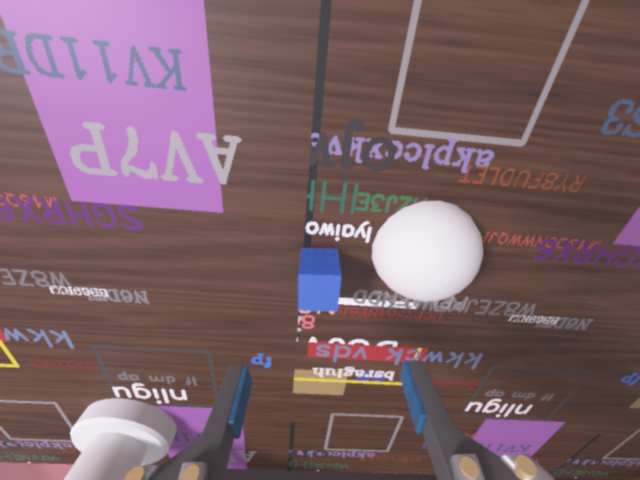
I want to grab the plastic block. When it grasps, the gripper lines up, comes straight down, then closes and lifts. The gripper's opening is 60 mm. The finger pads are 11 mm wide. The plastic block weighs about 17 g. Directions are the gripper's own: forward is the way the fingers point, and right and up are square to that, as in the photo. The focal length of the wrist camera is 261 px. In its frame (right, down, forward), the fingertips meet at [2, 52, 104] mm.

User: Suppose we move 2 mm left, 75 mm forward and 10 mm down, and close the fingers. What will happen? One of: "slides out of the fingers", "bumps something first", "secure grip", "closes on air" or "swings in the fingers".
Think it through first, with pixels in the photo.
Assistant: Open fingertips: [274, 280] and [364, 277]
Their height above the table: 9 mm
Way in: clear.
The fingers overlap it by 21 mm from their tips.
Width at the pads: 24 mm
Once gripped, the pads press on it head-on.
Weight: about 17 g
Center of mass: [318, 278], 5 mm horizontally from the middle of where it's gripped
The pads can hold that.
Answer: secure grip
